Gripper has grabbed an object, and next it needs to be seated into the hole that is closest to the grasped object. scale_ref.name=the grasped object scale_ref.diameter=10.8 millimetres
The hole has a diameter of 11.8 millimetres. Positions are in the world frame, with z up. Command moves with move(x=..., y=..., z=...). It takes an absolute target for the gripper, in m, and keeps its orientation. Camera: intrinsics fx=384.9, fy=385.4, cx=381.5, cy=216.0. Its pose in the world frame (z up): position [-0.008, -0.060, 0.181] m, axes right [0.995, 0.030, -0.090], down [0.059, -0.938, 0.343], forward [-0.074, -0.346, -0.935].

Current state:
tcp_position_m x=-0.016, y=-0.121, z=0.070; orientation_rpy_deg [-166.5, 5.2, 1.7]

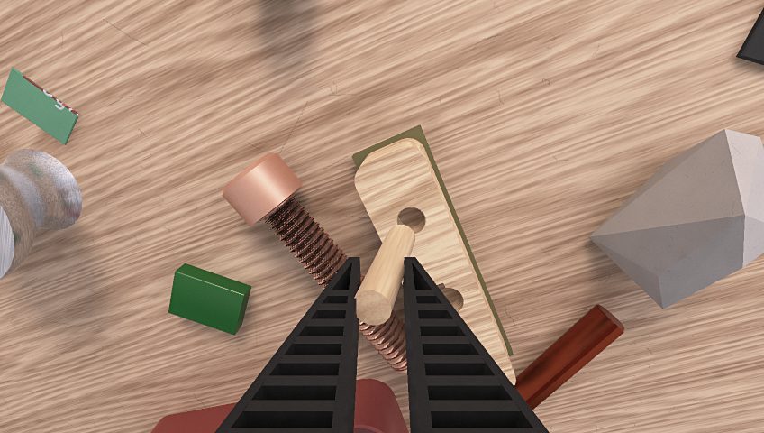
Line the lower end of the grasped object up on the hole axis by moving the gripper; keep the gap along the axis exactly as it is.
move(x=-0.013, y=-0.119, z=0.070)
